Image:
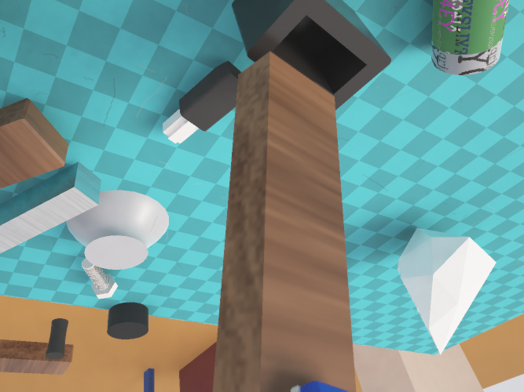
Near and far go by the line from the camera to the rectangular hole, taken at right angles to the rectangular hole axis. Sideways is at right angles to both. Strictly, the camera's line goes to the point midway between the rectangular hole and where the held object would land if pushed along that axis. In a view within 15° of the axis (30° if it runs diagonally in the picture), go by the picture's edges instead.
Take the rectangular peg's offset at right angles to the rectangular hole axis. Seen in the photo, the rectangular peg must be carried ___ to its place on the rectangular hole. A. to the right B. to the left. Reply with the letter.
A

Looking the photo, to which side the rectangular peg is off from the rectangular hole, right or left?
Left

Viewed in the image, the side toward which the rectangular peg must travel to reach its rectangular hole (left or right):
Right

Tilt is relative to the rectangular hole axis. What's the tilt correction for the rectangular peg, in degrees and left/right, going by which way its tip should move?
17° left

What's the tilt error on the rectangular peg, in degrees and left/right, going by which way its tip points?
17° right

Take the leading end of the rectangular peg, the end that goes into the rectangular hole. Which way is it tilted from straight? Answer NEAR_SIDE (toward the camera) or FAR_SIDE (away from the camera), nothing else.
NEAR_SIDE
